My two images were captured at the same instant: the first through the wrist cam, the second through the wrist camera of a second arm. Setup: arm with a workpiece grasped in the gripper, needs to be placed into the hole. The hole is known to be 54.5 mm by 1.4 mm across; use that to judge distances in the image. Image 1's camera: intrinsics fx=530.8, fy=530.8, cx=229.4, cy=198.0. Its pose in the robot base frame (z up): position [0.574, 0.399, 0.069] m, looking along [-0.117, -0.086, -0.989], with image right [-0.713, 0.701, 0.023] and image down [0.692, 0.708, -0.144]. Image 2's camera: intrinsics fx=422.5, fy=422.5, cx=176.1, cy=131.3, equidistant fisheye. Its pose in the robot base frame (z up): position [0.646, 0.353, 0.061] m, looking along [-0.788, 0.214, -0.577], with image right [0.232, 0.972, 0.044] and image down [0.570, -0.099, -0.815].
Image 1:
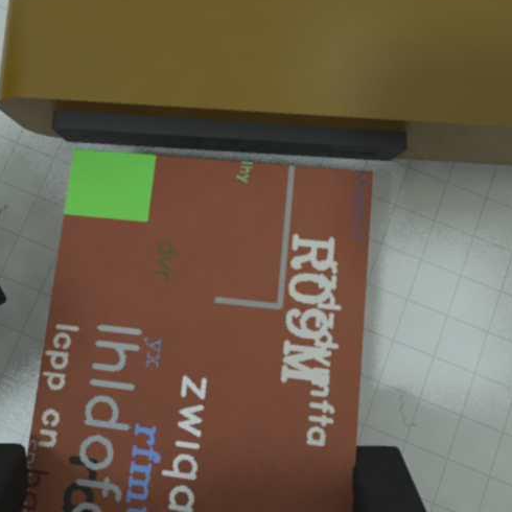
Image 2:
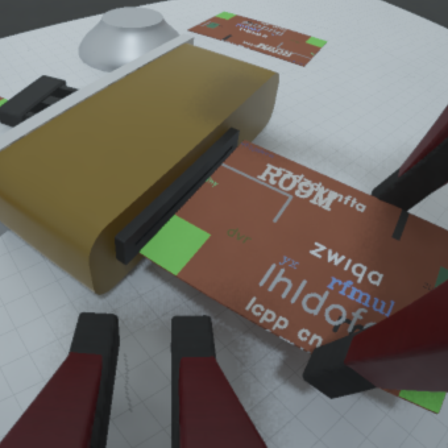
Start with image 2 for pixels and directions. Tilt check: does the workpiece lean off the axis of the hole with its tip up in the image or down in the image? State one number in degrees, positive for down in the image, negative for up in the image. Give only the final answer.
-1

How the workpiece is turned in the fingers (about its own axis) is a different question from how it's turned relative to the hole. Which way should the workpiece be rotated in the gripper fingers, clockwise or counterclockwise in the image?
Clockwise

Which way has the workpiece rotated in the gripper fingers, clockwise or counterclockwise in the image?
Counterclockwise

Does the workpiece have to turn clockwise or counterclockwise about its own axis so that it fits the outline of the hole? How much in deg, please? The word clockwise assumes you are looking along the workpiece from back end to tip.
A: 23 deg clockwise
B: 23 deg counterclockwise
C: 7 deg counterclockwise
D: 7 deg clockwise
D

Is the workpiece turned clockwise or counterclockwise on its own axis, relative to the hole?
counterclockwise

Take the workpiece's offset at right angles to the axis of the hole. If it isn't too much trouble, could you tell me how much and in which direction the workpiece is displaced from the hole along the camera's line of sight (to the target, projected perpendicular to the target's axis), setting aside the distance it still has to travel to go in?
3.4 mm toward the camera

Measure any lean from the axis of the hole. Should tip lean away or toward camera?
toward

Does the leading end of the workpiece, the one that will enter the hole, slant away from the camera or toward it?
away

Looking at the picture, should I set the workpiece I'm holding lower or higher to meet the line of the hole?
lower

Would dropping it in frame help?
Yes
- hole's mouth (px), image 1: [229, 145]
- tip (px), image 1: [219, 160]
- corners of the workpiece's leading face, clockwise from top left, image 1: [81, 148], [365, 170], [364, 171], [83, 149]
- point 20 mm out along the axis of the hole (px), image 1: [223, 253]
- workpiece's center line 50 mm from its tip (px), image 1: [187, 455]
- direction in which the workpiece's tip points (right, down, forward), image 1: [0.10, -0.98, 0.16]
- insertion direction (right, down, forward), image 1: [0.06, -0.99, 0.14]
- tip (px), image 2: [197, 190]
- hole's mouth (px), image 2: [190, 189]
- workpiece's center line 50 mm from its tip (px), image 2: [353, 268]
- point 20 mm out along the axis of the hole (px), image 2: [247, 217]
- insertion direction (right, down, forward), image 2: [-0.83, -0.36, 0.44]
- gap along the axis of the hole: 3.6 mm
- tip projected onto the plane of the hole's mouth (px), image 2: [187, 185]
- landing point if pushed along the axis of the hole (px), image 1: [220, 140]
